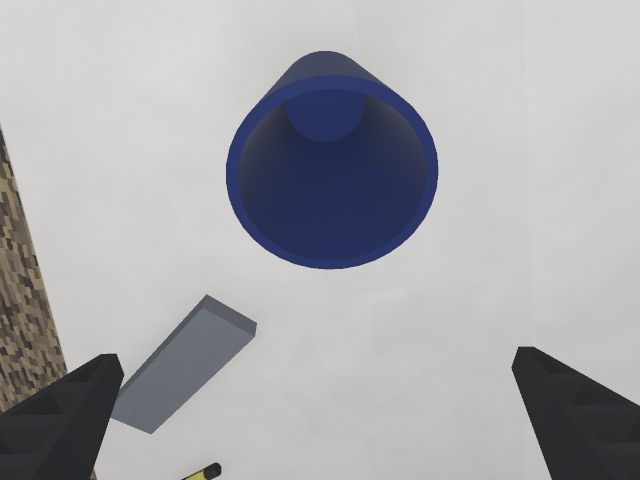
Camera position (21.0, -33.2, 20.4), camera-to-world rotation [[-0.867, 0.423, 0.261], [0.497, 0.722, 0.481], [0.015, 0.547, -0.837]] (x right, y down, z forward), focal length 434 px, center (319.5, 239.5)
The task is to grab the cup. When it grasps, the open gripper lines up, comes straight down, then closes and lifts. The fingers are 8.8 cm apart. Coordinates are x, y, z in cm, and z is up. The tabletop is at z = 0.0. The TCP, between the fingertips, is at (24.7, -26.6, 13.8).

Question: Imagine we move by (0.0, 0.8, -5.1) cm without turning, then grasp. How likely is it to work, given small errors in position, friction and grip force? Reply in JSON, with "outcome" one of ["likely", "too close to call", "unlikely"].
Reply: {"outcome": "unlikely"}

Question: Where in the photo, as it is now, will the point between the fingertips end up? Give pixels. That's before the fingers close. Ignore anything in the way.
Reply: (327, 255)

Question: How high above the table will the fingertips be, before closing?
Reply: 8.7 cm

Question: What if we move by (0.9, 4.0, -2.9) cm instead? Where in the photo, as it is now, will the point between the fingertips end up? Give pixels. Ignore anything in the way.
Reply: (353, 374)

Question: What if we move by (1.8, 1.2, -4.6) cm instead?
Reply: (286, 292)

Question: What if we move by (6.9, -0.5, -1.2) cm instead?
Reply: (97, 403)
